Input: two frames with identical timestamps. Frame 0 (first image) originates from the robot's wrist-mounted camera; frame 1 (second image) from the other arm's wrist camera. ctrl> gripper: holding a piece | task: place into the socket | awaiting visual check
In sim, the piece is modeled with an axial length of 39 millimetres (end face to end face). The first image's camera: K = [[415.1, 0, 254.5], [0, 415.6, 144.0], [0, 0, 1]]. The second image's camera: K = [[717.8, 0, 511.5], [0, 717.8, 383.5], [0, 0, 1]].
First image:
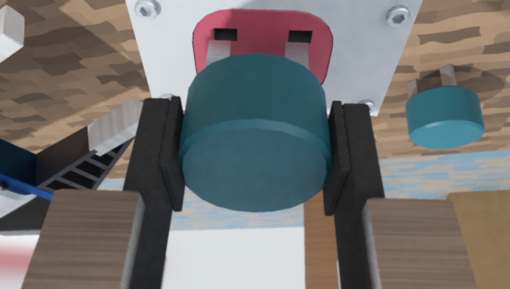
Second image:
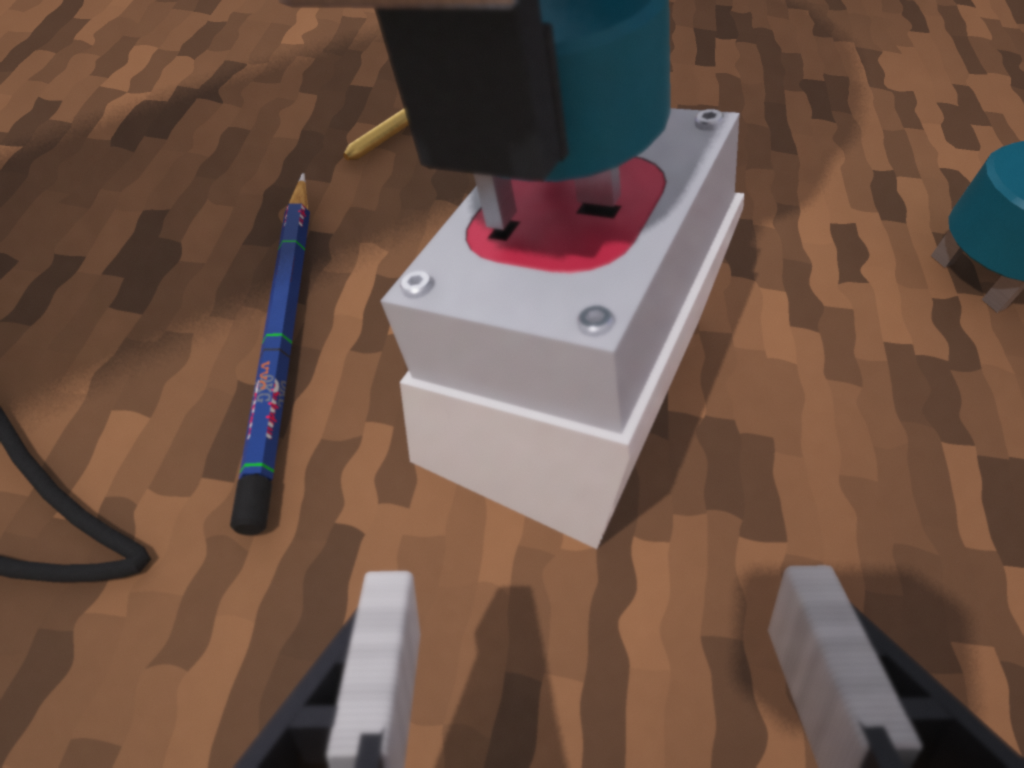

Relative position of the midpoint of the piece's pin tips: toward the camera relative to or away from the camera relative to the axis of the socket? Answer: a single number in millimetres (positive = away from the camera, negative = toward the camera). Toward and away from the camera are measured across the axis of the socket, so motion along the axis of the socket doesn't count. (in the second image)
-1.6

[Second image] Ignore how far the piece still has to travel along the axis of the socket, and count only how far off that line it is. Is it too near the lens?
Yes

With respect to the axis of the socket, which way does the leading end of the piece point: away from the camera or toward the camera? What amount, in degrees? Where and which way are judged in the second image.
0°

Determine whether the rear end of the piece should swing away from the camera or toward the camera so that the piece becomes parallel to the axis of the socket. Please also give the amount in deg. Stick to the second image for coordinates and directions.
0°

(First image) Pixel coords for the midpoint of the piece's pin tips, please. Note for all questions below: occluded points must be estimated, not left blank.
(257, 69)

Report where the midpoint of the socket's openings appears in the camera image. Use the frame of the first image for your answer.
(261, 59)

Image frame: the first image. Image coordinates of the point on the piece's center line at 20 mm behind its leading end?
(255, 119)

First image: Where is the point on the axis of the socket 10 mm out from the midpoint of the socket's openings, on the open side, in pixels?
(261, 83)

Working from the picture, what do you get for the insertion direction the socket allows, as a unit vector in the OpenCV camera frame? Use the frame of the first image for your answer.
[0.02, -0.81, 0.58]

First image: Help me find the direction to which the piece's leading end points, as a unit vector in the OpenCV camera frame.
[0.02, -0.81, 0.59]

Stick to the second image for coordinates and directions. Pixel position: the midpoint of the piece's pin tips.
(565, 196)

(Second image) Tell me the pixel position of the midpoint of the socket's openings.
(566, 205)

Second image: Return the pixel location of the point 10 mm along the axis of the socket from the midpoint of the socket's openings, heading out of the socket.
(560, 163)

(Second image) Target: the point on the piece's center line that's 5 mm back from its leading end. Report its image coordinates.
(562, 175)

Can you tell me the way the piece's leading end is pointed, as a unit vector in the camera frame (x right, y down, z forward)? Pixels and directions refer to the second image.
[0.17, 0.67, 0.72]

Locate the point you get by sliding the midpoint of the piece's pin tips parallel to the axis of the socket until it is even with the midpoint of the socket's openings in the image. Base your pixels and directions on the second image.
(567, 209)

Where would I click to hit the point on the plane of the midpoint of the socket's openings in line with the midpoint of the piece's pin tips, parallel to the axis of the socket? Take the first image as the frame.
(257, 62)
